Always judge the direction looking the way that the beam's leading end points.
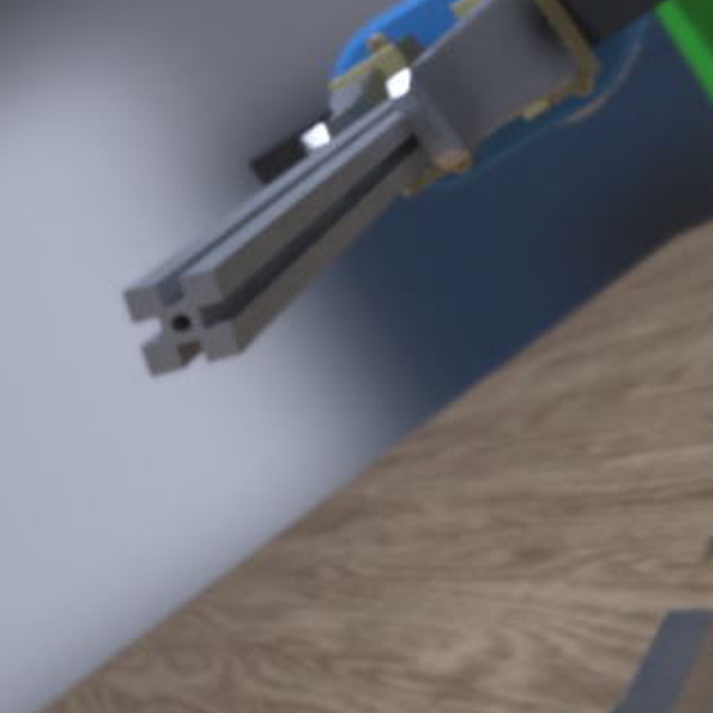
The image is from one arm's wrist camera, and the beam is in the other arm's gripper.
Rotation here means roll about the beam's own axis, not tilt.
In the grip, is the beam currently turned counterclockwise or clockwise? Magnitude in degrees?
counterclockwise, 18°

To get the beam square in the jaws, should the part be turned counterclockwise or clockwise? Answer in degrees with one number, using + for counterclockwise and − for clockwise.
-18
